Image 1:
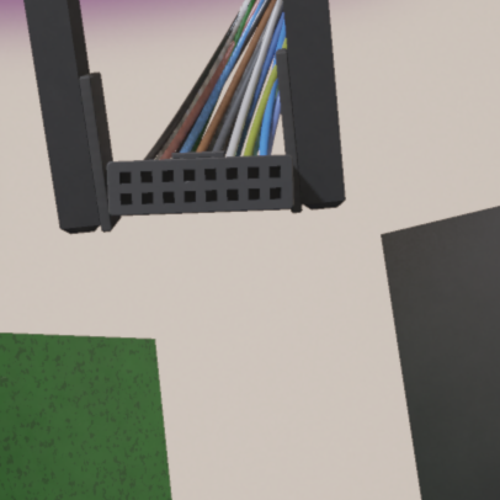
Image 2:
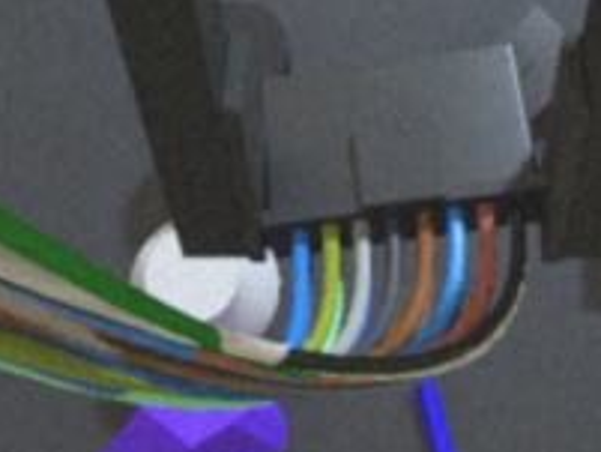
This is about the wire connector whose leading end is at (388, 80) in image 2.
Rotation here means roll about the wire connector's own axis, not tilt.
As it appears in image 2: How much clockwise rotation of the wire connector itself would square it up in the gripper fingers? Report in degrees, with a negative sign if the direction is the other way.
4
